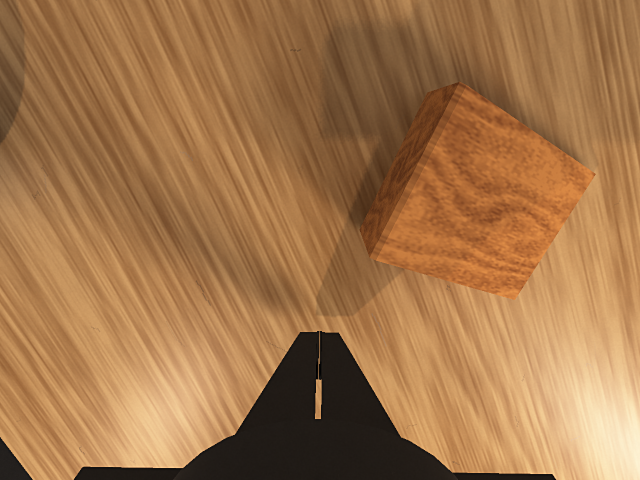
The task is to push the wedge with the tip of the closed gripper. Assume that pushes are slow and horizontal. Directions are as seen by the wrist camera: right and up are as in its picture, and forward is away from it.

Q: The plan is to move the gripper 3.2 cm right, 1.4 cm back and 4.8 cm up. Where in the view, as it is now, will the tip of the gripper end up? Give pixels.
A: (417, 205)

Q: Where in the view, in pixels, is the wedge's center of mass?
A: (460, 197)

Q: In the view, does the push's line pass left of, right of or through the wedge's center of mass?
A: Left of it

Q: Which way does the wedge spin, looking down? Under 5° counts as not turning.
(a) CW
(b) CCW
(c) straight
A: a
